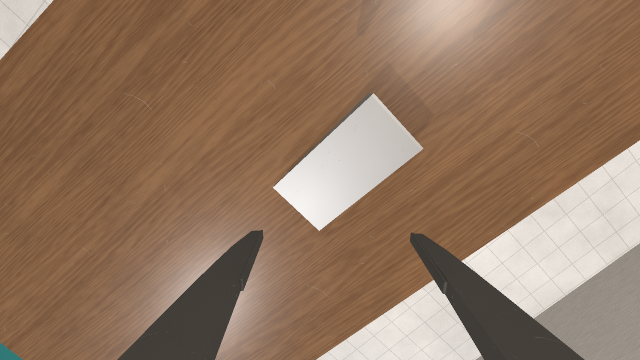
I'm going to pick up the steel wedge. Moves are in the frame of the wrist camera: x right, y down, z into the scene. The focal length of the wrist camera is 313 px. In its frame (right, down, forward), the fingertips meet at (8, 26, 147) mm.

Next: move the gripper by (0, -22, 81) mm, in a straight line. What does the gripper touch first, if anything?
Nothing

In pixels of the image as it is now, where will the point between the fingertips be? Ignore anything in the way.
(330, 185)

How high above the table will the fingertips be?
26 mm

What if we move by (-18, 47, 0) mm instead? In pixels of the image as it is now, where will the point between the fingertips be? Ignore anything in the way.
(299, 335)

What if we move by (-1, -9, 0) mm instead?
(334, 215)

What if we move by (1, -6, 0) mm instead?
(338, 222)

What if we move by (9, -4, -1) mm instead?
(356, 227)

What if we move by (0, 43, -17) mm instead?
(339, 346)

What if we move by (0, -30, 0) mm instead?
(336, 171)

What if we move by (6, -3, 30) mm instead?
(344, 221)

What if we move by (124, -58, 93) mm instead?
(491, 138)
